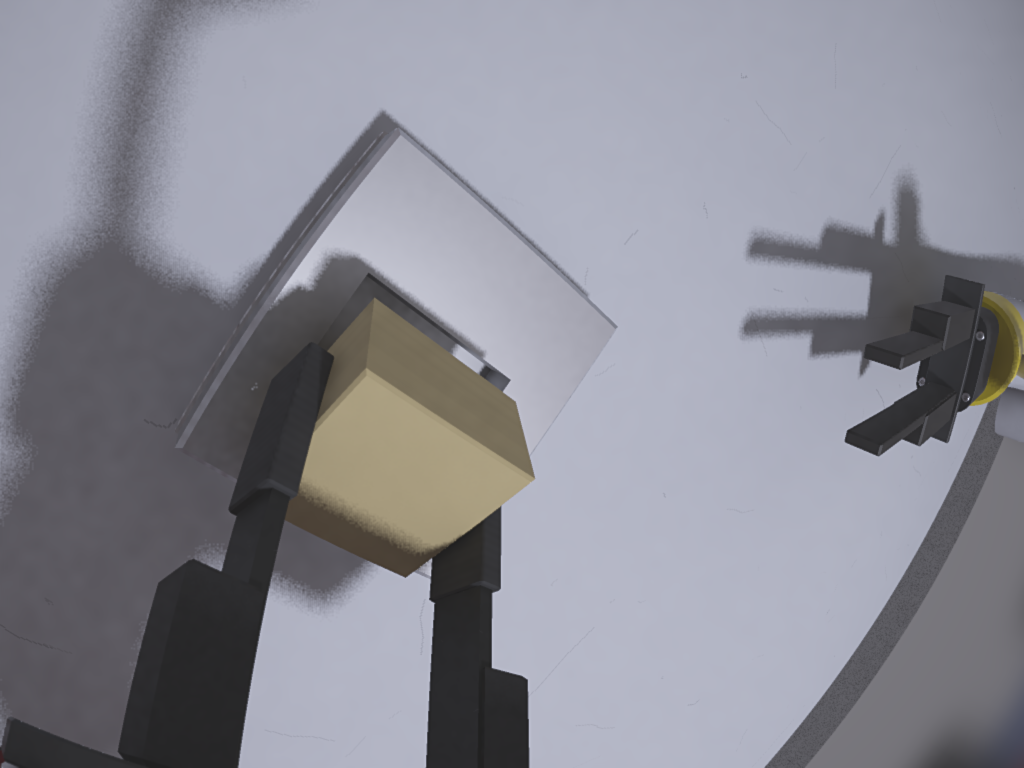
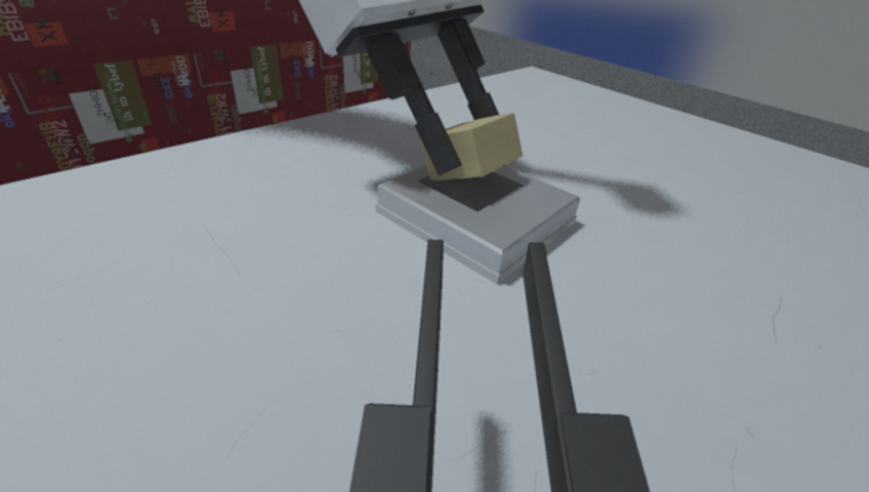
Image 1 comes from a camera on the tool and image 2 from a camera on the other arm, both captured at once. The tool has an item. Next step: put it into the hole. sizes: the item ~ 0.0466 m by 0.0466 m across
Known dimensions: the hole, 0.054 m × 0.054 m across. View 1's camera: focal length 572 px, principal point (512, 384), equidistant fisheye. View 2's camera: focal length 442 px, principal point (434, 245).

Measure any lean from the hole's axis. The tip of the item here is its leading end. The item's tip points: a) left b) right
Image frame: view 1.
b

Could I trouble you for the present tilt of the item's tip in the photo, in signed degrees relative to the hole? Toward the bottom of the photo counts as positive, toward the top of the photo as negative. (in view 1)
-19.8°

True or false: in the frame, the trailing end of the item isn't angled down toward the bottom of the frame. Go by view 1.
False

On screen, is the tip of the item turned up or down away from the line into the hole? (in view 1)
up

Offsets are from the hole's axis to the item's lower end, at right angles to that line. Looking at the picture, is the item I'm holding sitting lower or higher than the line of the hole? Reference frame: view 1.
higher

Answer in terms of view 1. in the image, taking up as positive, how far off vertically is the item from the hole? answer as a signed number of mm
+3 mm

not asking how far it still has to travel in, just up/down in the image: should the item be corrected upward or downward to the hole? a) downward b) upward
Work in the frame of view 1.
a

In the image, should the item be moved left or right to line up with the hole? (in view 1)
Right

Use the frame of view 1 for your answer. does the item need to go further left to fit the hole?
no

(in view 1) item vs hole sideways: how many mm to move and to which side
2 mm, right
